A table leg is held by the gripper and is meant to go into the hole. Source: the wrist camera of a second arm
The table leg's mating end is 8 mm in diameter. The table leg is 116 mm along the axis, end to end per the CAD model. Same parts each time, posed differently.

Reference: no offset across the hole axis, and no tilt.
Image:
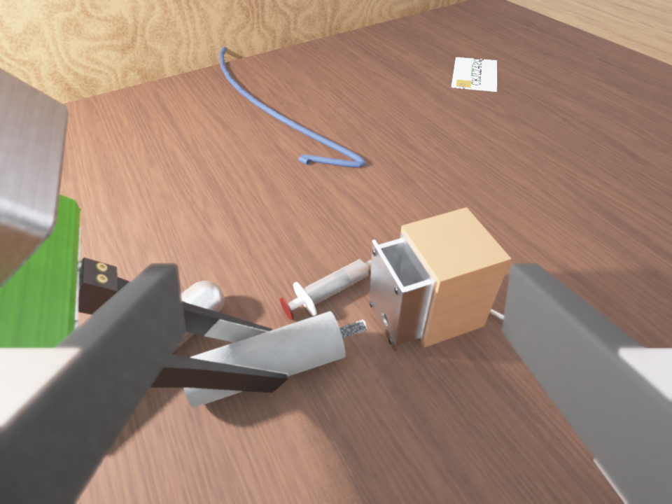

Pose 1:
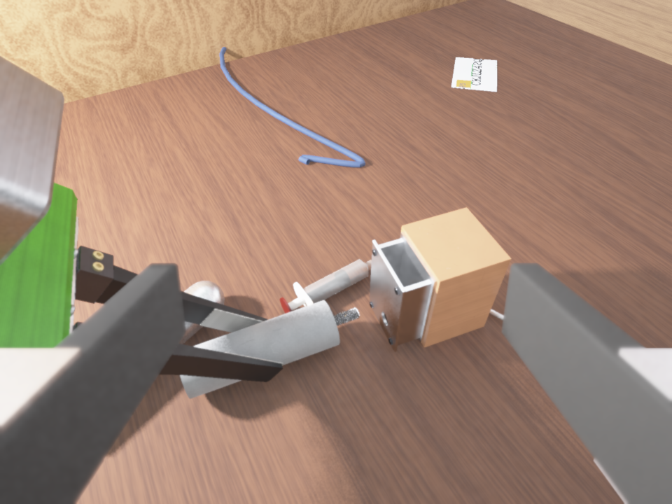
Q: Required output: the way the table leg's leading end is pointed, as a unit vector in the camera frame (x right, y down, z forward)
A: [0.92, -0.29, 0.26]

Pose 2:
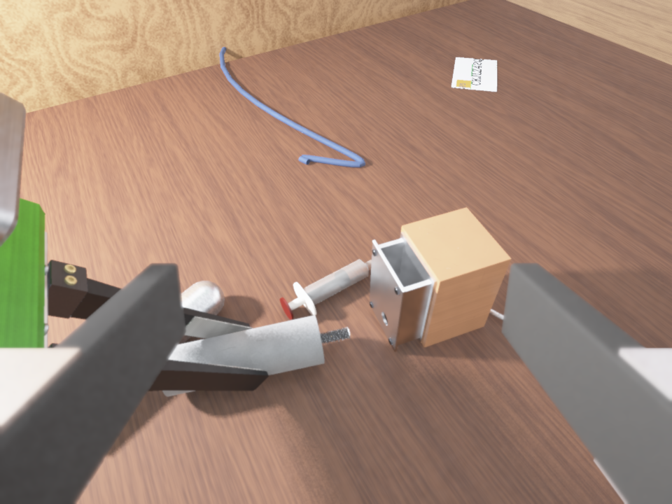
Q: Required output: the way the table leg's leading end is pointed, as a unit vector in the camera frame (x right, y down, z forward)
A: [0.97, -0.18, 0.13]
